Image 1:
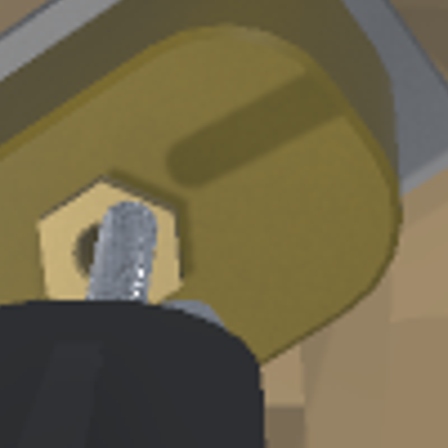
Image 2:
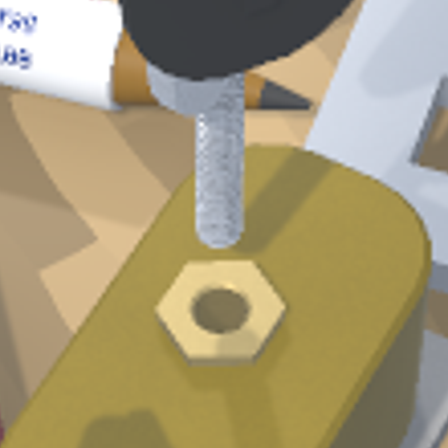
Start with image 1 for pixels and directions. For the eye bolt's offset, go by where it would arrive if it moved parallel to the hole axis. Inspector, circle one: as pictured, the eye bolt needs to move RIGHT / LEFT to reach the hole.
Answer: Left
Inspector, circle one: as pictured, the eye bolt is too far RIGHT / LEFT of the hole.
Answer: Right
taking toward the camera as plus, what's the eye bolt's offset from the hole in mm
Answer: +5.8 mm
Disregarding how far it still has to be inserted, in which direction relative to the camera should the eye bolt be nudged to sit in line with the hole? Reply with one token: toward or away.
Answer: away
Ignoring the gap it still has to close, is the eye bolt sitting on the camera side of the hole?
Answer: Yes
